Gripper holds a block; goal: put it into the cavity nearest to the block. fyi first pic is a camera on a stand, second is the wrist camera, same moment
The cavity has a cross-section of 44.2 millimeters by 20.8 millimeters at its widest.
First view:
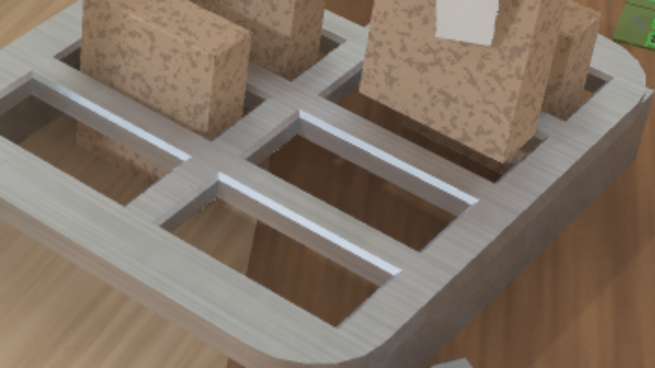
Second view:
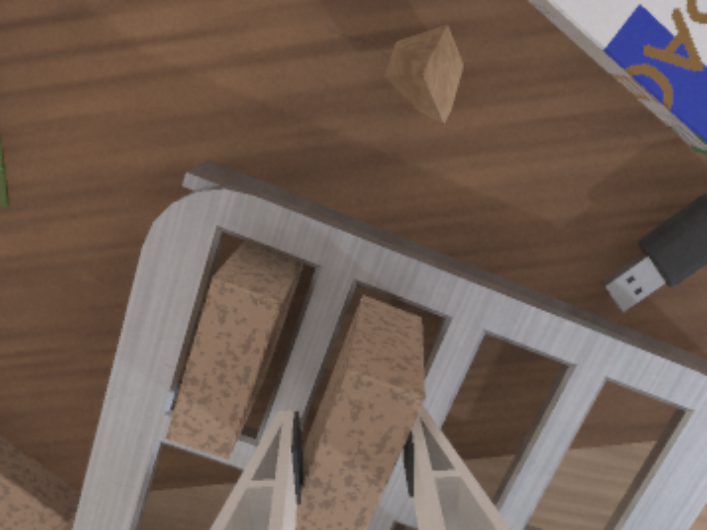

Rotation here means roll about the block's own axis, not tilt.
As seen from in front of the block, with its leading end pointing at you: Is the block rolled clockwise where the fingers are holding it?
no

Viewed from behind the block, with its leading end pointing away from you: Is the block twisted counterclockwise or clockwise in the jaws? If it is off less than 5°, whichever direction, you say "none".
clockwise
